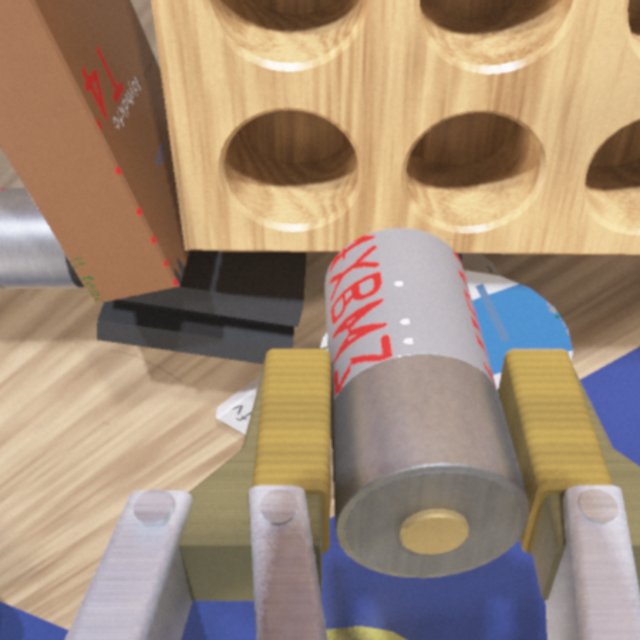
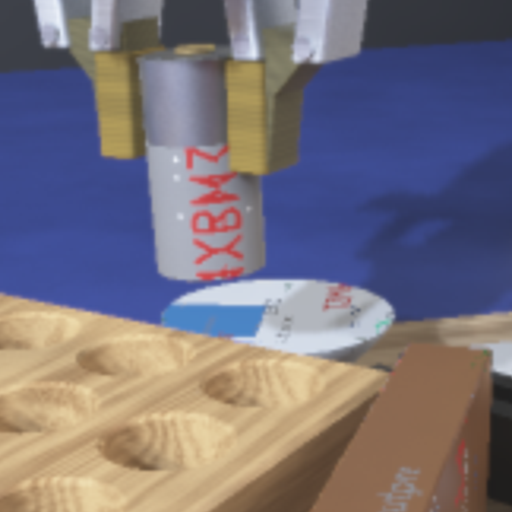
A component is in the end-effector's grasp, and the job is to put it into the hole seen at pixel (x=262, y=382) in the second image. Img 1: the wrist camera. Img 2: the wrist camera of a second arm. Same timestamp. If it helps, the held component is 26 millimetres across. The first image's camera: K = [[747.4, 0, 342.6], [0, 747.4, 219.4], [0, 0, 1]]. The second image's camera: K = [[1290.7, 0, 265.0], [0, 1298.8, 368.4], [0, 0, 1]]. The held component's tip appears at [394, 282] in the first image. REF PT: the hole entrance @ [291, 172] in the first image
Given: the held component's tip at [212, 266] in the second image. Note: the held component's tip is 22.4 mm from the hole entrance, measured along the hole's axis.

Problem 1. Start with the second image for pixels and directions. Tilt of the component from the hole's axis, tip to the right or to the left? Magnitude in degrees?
2° right

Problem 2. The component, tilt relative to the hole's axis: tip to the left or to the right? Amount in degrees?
2° right

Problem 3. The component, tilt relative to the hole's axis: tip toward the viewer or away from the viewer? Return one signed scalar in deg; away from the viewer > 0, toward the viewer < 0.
-1

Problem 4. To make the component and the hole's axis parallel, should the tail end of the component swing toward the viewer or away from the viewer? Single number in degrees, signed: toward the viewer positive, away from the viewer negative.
1

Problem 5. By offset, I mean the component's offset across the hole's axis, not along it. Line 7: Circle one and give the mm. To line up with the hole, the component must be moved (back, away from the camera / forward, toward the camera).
Forward, toward the camera, 20 mm

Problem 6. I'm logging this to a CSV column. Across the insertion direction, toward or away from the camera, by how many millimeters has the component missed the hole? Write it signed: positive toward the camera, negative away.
-20
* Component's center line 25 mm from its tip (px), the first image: [410, 384]
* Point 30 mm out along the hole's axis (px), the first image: [282, 266]
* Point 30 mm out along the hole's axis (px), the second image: [259, 257]
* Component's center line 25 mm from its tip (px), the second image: [203, 162]
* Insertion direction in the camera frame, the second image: [0.02, 0.93, 0.36]
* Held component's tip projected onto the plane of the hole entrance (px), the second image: [215, 354]
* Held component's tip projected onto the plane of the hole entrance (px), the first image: [387, 213]
